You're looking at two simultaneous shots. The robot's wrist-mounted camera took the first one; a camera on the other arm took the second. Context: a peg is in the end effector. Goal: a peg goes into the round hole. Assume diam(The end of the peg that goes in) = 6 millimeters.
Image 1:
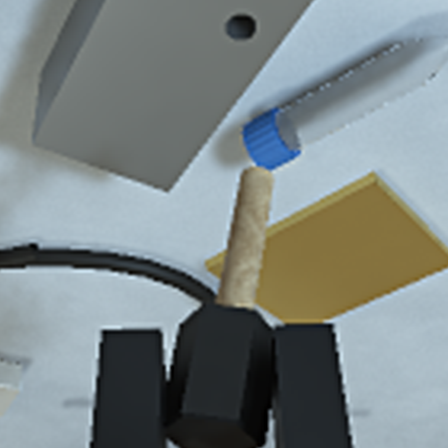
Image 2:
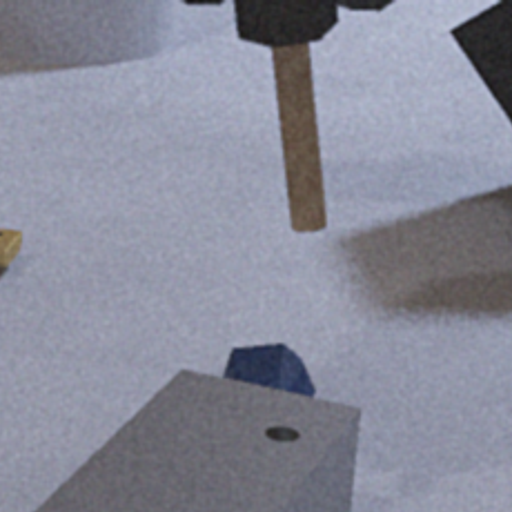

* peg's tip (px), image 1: [257, 178]
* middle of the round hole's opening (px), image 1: [240, 27]
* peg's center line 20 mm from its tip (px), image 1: [240, 271]
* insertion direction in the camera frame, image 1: [-0.03, -0.85, 0.53]
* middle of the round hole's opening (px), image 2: [282, 434]
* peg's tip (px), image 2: [309, 225]
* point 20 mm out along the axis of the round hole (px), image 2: [291, 326]
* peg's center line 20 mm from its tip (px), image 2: [296, 104]
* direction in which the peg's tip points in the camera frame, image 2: [0.09, 0.82, 0.56]
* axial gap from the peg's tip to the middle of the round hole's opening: 38.0 mm
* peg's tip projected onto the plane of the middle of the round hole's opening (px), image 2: [291, 438]
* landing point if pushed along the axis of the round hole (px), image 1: [247, 34]

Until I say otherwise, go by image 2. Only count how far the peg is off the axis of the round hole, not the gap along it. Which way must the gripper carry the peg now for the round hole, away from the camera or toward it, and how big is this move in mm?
Away from the camera, 1.2 mm.

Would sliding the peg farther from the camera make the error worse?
No

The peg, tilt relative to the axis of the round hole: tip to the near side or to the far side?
far side

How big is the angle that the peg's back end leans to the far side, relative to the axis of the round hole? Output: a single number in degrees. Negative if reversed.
-3

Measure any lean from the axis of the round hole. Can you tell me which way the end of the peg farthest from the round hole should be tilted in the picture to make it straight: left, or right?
Right

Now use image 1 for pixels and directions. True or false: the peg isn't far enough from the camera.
False

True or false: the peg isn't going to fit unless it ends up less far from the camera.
True
